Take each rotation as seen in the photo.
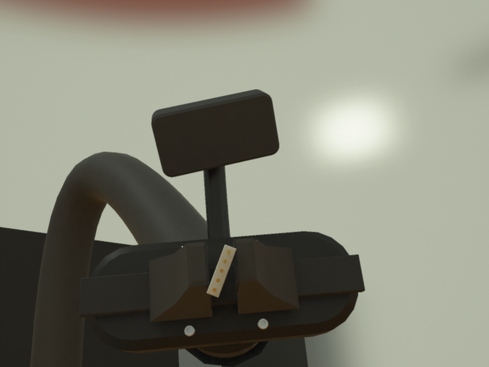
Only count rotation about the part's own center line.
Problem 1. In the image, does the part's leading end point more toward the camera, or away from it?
Toward
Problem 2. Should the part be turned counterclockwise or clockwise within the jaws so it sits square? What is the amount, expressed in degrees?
25° counterclockwise
